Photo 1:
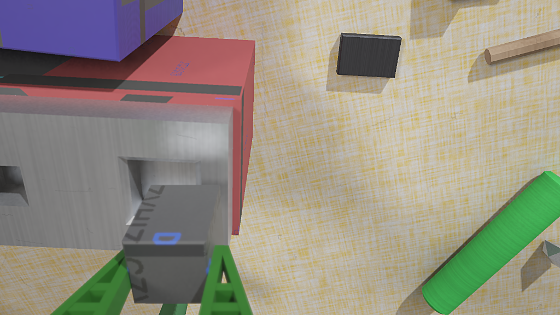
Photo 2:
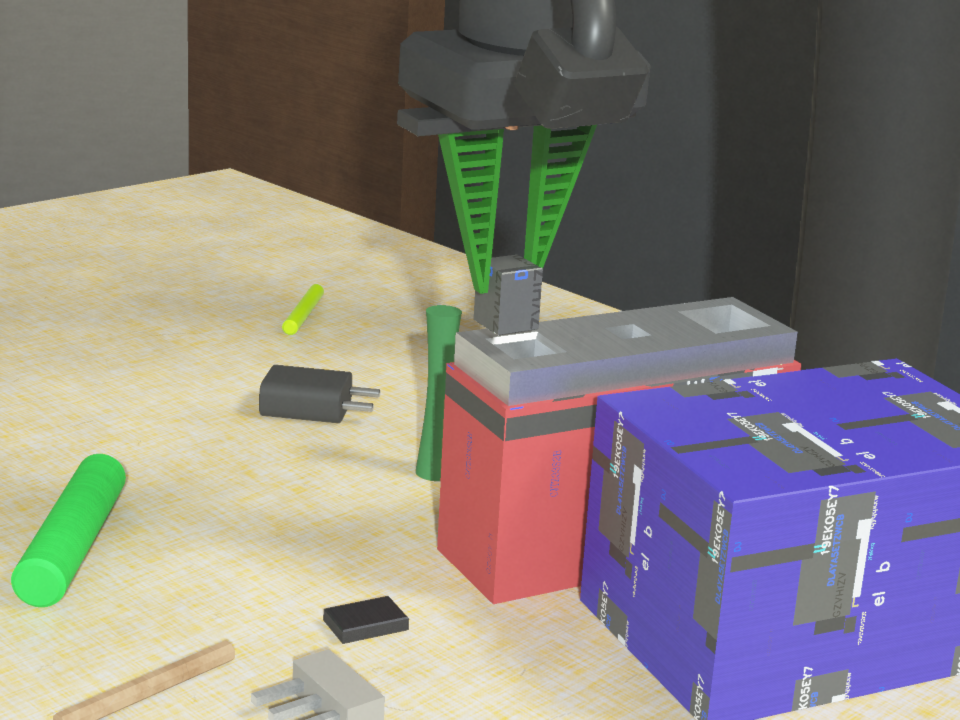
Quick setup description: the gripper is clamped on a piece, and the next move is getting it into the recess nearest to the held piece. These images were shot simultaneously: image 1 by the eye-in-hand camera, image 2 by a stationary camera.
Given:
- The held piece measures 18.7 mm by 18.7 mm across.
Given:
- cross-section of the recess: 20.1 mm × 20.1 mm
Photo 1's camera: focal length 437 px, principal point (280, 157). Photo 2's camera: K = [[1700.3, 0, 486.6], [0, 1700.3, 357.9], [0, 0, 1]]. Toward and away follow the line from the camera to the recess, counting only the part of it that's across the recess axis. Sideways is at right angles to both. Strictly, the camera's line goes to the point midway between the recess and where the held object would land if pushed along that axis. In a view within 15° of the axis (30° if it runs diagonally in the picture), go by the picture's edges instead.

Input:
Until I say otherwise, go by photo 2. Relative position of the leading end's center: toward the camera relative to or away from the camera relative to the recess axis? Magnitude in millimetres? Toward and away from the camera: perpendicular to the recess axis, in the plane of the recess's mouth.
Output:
toward, 5 mm
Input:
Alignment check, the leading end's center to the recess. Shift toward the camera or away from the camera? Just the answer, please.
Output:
away
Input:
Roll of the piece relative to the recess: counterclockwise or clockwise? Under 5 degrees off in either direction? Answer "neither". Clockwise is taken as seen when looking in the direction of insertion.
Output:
neither
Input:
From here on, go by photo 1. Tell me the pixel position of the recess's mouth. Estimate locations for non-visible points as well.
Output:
(161, 193)
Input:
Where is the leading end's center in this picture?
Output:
(189, 212)
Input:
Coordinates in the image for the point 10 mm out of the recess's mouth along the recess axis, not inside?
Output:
(153, 212)
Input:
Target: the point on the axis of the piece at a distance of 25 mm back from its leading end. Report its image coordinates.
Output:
(168, 273)
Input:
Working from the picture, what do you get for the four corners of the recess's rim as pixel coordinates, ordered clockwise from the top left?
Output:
(124, 162), (194, 166), (196, 222), (131, 219)
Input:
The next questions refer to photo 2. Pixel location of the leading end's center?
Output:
(505, 325)
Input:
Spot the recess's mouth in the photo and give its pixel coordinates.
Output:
(526, 345)
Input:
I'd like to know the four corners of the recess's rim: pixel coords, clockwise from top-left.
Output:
(491, 339), (535, 334), (560, 350), (515, 357)
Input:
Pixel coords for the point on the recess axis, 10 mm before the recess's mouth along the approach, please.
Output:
(527, 321)
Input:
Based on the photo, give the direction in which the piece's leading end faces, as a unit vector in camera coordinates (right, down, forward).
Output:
[-0.06, 0.93, 0.36]
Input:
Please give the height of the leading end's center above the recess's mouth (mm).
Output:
10 mm
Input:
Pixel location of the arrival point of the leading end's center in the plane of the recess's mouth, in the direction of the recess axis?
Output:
(504, 348)
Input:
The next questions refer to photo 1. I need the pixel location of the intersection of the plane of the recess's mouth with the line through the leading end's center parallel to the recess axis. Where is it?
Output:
(195, 194)
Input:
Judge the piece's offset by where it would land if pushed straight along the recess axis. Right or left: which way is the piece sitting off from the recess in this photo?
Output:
right
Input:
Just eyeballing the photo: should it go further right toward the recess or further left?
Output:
It should go further left.
